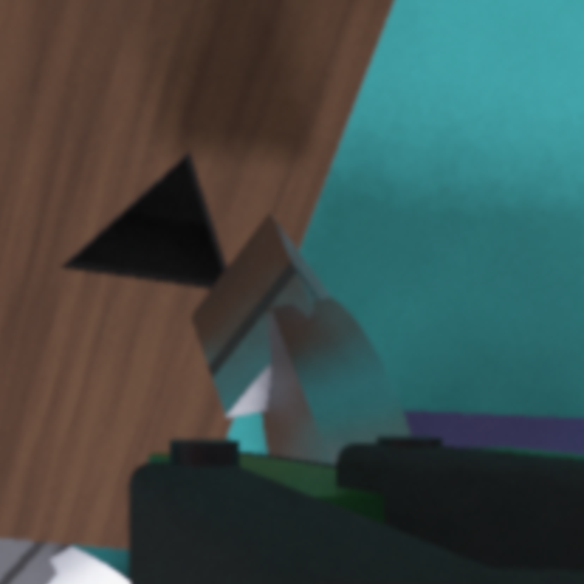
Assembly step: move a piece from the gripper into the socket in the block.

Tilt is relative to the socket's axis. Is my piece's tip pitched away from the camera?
No.

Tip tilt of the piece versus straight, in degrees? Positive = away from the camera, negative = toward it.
-8°

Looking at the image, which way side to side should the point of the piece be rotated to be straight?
Right

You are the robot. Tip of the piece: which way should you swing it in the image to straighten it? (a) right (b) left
a

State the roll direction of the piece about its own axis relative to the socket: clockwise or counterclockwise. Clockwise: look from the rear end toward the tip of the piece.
counterclockwise

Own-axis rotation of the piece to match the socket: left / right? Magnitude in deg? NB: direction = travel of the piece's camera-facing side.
14° right

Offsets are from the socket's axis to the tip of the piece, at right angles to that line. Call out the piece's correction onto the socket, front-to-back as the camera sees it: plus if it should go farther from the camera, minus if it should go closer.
+2.2 mm
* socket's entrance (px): [162, 239]
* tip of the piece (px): [263, 273]
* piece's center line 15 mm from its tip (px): [305, 376]
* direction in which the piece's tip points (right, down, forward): [-0.29, -0.76, 0.58]
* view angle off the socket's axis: 38°
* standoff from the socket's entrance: 11.8 mm
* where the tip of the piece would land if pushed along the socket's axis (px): [247, 206]
